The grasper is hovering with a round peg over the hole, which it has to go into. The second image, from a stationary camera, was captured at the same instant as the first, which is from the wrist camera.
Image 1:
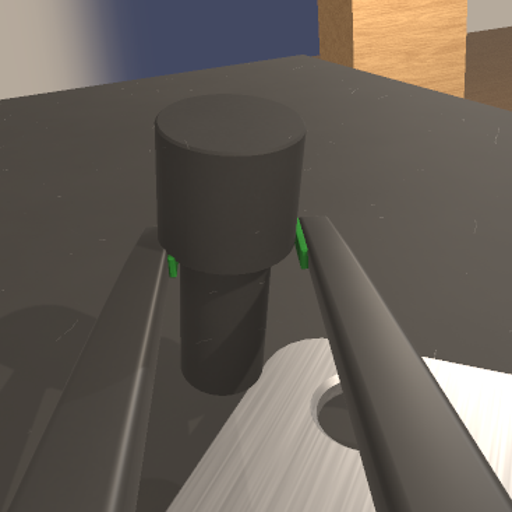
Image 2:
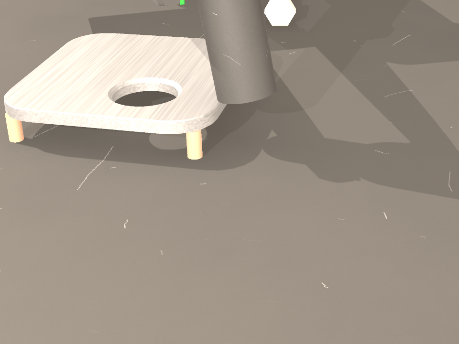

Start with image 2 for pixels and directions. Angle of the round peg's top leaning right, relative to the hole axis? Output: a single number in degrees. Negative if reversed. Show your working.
Leading end at [247, 93]
20 mm back along its center line: [236, 35]
If it were straight, that would be at [245, 36]
The difference has a component of 9.0 px left
At about 3.09 px/mm, that's 9.0 / 3.09 = 2.9 mm
Its top leans asin(2.9 / 20) = 8° that way, so its leading end points right
=> -8
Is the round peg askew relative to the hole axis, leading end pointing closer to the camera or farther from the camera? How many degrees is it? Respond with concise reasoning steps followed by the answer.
If it were straight, the round peg would be seen about 67° from end-on
It's seen about 74° from end-on
Its top leans 74 - 67 = 7° farther from the camera, so its leading end points closer to the camera
=> 7 degrees closer
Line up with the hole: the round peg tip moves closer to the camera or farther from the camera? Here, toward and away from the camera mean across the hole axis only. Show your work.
Image 2: leading end at [247, 93], hole at [144, 91]
Image 1: leading end at [221, 363], hole at [368, 407]
Let g be the gap along the axis, d the offset away from image 2's camera, and s the offset to the right in image 2
s ≈ 34.4 mm
In image 2 it looks -3.4 mm out along the axis: 0.92 g + 0.38 d - 0.02 s = -3.4
In image 1 it looks 8.2 mm out along the axis: 0.76 g - 0.65 d - 0.03 s = 8.2
Solving: g = 2.0 mm, d = -11.9 mm
=> farther
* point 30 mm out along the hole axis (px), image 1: [366, 287]
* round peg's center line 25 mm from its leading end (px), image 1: [224, 281]
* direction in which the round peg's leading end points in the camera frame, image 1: [-0.04, 0.88, 0.47]
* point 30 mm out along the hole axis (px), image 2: [137, 7]
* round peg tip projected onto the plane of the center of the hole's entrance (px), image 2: [247, 99]
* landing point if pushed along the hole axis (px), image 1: [222, 370]
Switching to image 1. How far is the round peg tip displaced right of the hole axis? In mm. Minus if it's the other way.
-33.0
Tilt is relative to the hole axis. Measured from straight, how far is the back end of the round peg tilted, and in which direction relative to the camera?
8°, toward the camera
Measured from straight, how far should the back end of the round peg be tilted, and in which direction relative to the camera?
8°, away from the camera
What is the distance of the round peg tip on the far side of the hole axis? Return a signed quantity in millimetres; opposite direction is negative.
15.3
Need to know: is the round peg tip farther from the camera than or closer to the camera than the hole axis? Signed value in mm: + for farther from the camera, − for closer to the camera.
15.3
